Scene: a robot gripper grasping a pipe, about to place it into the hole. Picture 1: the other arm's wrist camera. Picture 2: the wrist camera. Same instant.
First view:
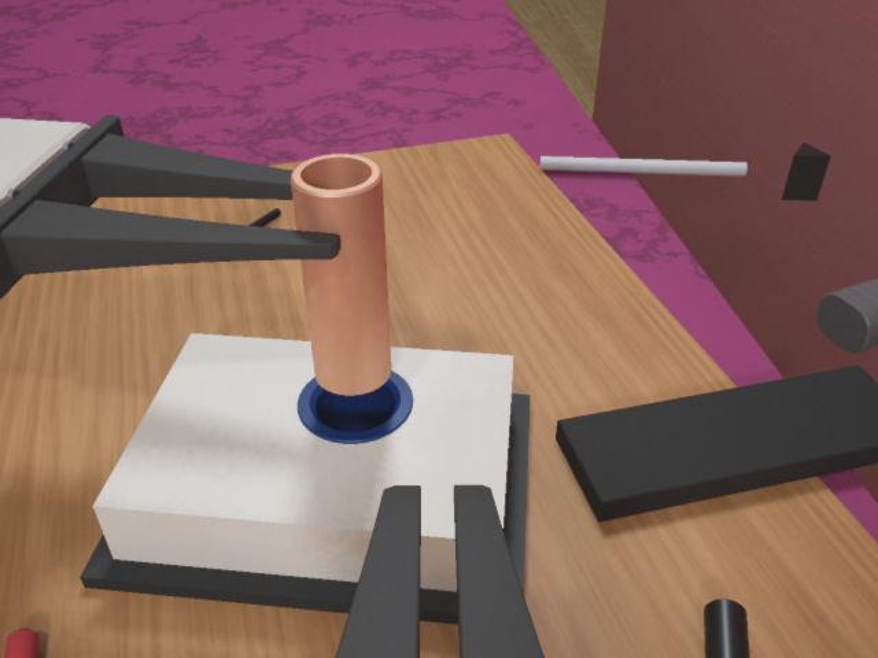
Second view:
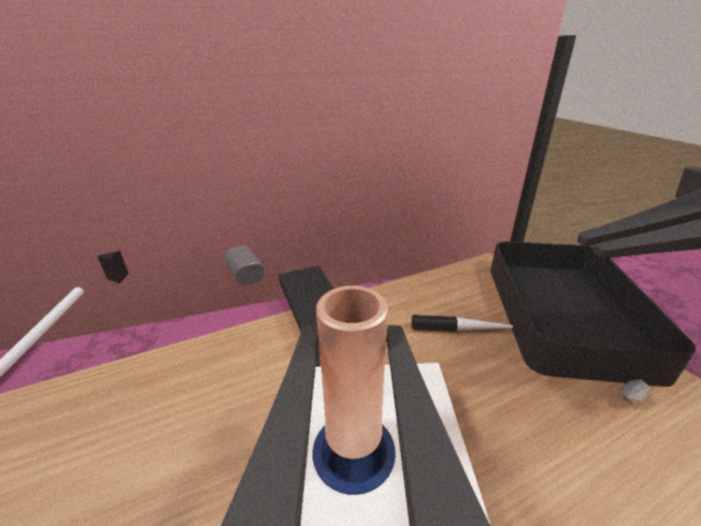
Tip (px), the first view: [353, 369]
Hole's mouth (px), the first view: [355, 399]
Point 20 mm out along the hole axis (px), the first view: [351, 358]
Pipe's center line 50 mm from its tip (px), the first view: [343, 252]
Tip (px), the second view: [353, 430]
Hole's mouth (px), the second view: [353, 449]
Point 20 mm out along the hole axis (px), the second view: [353, 424]
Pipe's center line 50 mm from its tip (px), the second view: [352, 357]
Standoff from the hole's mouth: 14.8 mm
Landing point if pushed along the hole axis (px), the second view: [353, 448]
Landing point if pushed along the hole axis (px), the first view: [355, 399]
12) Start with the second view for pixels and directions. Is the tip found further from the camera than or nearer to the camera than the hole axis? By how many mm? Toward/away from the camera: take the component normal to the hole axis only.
Further, 0.2 mm
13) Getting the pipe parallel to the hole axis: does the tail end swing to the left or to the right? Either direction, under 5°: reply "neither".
neither
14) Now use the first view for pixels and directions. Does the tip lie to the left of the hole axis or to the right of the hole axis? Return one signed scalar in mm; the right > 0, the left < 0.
+0.2
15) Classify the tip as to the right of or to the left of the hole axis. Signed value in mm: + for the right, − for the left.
+0.2
